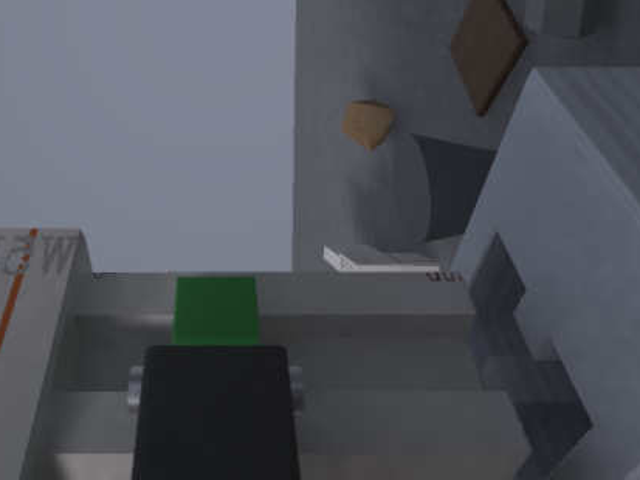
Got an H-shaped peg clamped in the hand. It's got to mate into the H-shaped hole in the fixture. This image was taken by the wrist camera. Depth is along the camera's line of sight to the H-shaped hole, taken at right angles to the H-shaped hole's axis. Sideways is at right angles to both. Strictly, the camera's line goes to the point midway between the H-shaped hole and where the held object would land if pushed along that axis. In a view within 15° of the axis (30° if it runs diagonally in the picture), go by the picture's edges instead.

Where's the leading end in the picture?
(473, 388)
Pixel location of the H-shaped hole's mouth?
(508, 357)
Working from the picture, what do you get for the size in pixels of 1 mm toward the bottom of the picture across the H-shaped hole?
7.0
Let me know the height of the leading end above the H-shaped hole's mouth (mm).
6.8
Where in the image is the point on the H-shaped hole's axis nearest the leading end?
(470, 357)
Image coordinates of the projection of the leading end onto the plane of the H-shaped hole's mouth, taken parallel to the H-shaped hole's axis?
(512, 388)
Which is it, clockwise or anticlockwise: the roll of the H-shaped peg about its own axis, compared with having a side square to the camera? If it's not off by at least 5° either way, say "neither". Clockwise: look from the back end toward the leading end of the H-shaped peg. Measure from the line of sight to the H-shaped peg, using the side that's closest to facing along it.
anticlockwise
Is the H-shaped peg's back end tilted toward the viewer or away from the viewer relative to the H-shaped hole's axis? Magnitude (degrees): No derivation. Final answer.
0°
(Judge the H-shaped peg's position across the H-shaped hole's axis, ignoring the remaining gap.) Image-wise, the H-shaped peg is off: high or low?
Low
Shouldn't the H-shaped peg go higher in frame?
Yes
